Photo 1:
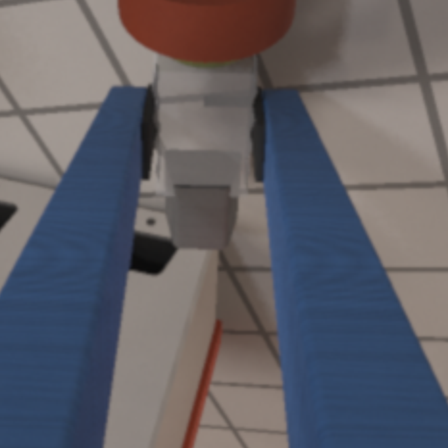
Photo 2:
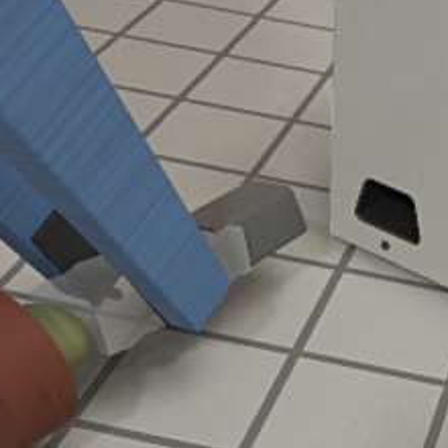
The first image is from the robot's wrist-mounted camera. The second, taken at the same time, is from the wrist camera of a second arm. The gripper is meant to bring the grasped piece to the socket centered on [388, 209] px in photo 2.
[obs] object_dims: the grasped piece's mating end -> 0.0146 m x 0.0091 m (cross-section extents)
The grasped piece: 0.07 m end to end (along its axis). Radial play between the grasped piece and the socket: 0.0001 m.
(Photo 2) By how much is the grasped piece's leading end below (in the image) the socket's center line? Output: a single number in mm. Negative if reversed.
-11.8

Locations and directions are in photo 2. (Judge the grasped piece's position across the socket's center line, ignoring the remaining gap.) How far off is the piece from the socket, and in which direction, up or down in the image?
11.8 mm up

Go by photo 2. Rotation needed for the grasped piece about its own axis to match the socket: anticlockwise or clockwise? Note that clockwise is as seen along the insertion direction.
Clockwise

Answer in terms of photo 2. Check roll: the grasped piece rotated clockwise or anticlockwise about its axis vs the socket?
Anticlockwise

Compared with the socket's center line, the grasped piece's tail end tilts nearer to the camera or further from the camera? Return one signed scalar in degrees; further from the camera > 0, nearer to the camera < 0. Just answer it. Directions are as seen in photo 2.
0

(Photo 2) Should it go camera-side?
Yes.

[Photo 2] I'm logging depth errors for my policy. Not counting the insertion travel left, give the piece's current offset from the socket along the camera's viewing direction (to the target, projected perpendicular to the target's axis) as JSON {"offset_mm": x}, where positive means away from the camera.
{"offset_mm": 8.2}

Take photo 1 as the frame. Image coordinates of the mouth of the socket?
(140, 251)

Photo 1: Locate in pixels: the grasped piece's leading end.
(201, 231)

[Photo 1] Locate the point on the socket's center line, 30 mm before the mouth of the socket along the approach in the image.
(134, 165)

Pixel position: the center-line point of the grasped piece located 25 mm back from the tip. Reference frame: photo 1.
(203, 151)

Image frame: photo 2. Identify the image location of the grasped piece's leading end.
(275, 204)

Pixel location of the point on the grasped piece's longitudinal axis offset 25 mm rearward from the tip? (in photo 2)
(179, 260)

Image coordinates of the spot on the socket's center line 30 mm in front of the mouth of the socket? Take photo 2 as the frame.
(287, 275)

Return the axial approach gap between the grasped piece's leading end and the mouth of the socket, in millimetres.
16.6

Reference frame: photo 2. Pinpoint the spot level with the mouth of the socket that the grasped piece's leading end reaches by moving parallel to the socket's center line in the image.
(330, 172)

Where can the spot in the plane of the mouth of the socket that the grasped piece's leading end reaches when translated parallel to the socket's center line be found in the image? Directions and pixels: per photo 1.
(200, 276)
